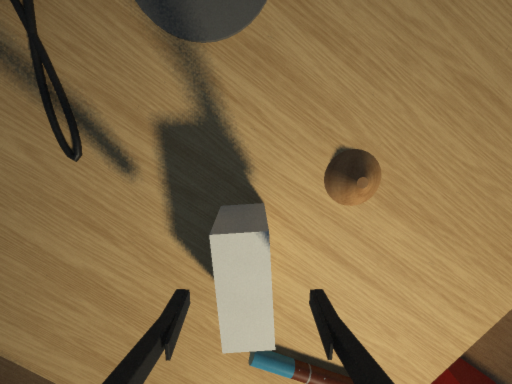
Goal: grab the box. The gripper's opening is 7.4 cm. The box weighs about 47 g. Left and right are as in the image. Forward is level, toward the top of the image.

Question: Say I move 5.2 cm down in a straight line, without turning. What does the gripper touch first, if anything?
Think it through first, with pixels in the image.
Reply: Path of the gripper's tip: [250, 296] to [250, 256]
Height above the table: 6.4 cm to 1.2 cm
Nothing is in the way.
Answer: Nothing
